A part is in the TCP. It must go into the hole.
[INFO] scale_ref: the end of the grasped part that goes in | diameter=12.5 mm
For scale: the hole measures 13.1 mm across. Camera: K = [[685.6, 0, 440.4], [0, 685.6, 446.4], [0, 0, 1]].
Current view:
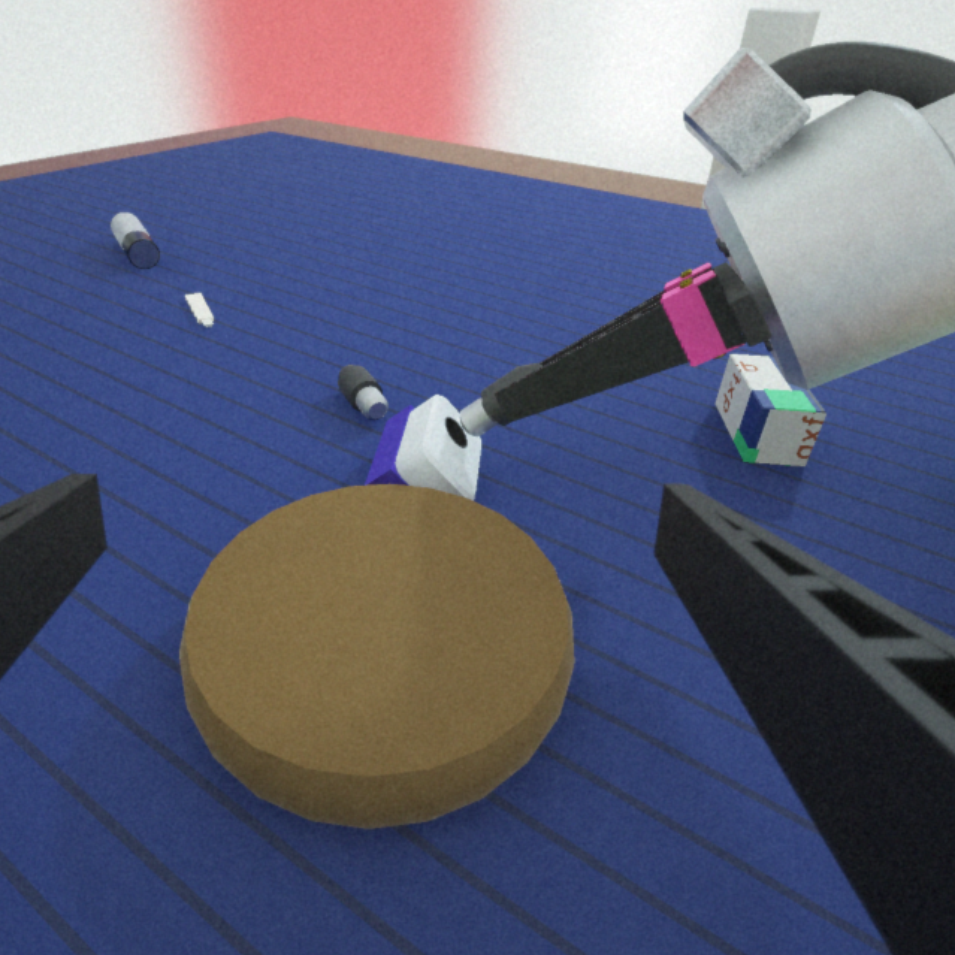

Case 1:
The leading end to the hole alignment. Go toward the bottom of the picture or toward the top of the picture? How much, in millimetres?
0 mm

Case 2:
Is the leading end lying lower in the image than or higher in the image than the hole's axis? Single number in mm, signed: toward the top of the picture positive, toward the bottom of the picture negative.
0

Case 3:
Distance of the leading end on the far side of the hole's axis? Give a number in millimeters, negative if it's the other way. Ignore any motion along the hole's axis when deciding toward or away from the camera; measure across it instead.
0
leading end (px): (466, 425)
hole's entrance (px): (456, 432)
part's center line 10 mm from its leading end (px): (486, 412)
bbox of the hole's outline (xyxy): [445, 418, 466, 446]
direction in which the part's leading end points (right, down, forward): [-0.76, 0.49, 0.43]
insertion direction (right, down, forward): [-0.76, 0.48, 0.44]
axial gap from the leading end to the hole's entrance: 5 mm
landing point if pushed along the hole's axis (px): (456, 432)
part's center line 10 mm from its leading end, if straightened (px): (486, 413)
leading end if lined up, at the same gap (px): (466, 425)
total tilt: 0.7 deg
